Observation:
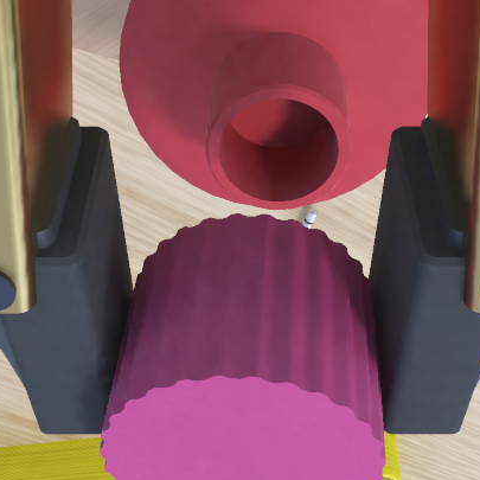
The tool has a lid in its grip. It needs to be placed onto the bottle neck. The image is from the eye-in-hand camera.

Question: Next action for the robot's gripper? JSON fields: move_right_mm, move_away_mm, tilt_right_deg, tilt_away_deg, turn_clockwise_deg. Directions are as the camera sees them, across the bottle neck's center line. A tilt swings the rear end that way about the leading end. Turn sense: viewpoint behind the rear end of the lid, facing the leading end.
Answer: {"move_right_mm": 3.0, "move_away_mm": 4.5, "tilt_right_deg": 2, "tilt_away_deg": 0, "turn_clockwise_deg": 0}
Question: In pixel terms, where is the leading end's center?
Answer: (253, 308)
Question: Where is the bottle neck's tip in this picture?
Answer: (278, 153)
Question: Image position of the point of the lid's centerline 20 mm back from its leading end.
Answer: (242, 456)
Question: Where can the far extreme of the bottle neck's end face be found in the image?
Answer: (277, 209)
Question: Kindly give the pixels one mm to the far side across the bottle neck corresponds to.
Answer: 5.7
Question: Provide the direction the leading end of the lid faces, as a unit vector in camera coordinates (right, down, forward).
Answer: [0.06, -0.76, 0.65]
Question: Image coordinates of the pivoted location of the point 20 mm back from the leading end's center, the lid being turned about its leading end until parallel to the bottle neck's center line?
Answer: (249, 456)
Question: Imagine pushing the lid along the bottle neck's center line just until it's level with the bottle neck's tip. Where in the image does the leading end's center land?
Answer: (258, 126)
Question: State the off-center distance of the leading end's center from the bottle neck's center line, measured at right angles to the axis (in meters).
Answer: 0.0054 m
